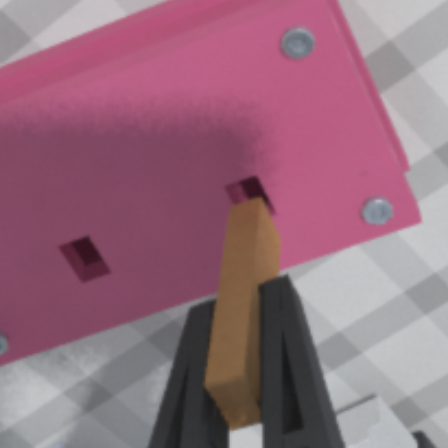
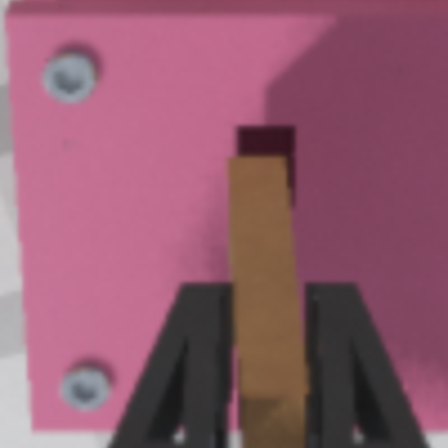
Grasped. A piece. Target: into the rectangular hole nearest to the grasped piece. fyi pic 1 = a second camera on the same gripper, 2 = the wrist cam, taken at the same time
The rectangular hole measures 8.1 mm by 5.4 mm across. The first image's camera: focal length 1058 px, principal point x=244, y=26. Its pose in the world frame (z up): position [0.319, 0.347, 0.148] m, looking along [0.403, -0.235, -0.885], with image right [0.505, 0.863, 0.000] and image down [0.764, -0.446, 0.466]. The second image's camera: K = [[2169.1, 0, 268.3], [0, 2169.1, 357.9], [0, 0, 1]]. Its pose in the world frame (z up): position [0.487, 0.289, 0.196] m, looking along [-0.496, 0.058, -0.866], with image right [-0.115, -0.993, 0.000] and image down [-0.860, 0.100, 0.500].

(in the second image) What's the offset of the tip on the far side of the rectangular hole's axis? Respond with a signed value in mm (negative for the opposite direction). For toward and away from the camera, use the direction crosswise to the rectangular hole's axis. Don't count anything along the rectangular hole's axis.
0
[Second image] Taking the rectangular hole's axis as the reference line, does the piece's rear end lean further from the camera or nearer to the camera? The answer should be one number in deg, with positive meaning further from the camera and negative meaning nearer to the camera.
4.1
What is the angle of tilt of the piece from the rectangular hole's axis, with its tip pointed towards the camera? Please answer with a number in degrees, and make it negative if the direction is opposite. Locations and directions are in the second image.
4.1
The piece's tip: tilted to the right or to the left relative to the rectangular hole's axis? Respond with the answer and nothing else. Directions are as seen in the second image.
left
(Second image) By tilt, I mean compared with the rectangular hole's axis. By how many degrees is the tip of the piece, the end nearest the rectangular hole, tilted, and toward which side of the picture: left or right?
2.5° to the left
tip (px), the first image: x=255, y=221
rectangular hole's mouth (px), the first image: x=250, y=200
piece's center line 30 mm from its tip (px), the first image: x=241, y=366
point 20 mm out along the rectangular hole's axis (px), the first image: x=251, y=291
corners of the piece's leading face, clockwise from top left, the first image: x=229, y=205, x=260, y=195, x=281, y=236, x=250, y=246
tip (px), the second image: x=255, y=194
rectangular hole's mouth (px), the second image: x=265, y=166
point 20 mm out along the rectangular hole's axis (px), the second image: x=264, y=269
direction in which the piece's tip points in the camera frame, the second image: [-0.04, -0.56, 0.83]
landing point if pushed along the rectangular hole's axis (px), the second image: x=256, y=167
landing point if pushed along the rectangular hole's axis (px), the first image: x=255, y=198
